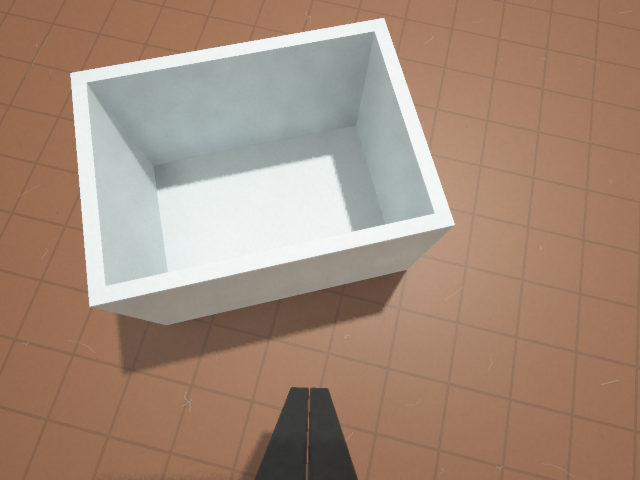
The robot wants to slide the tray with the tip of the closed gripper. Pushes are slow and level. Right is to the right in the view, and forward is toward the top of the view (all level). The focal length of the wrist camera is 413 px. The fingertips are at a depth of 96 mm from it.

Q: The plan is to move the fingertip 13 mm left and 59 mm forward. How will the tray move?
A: It slides along with almost no turn.
